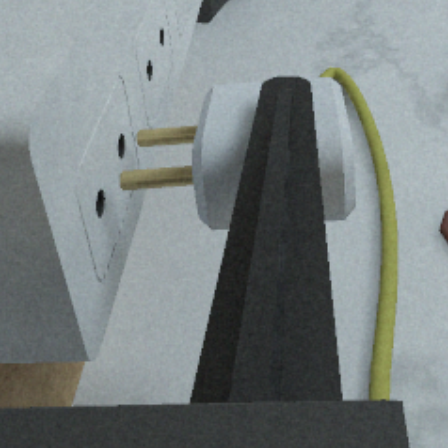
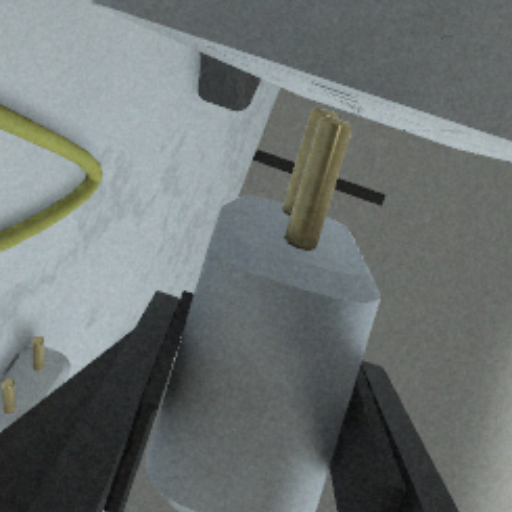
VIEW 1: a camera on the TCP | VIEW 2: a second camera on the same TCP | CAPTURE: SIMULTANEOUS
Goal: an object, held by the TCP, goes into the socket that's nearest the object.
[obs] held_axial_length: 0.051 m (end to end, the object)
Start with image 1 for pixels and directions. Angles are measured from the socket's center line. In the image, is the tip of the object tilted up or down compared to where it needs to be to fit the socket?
down
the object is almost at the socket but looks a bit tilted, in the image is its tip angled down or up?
its tip is angled down.
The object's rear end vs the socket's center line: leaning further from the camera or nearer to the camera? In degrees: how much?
0.6° further
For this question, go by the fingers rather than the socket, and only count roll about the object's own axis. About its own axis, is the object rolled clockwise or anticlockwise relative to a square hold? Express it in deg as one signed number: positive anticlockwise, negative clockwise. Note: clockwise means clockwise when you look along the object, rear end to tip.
0.0
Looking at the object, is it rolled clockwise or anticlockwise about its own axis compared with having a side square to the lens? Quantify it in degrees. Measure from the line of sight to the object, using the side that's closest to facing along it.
29.8° anticlockwise
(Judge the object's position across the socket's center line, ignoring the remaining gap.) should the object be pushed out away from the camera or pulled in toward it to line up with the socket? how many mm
pulled in toward the camera, 4 mm
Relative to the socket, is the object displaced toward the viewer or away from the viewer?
Away from the viewer
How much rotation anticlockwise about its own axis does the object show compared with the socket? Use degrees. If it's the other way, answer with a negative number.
-9.6
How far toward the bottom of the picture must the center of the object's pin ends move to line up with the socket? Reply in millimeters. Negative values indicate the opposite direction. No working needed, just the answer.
3
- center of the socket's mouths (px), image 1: [111, 173]
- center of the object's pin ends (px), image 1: [130, 158]
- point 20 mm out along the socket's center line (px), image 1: [199, 171]
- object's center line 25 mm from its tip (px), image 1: [236, 150]
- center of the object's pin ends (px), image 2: [331, 114]
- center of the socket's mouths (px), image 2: [337, 93]
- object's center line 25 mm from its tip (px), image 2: [281, 281]
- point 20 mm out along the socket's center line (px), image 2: [290, 234]
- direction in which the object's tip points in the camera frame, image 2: [0.28, -0.96, -0.04]
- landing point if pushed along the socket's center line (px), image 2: [337, 95]
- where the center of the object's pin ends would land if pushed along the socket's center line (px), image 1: [117, 158]
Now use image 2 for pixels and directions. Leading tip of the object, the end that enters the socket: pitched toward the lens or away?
Toward the lens
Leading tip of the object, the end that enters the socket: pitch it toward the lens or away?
Away
